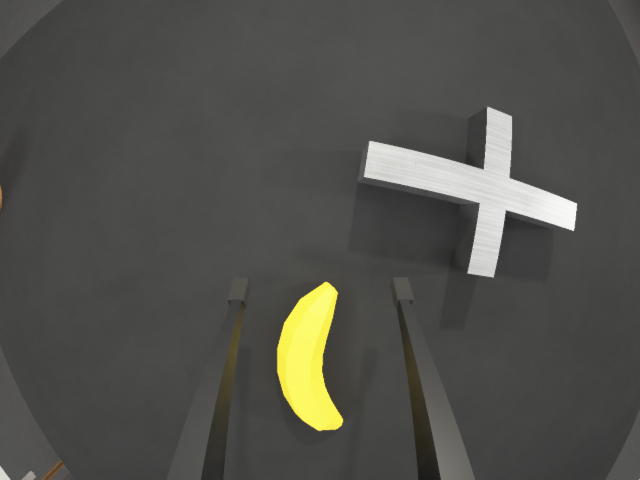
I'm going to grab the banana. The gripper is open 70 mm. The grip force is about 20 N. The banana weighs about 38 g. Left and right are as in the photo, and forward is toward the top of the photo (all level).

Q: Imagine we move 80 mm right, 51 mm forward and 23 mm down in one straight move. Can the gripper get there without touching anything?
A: No.
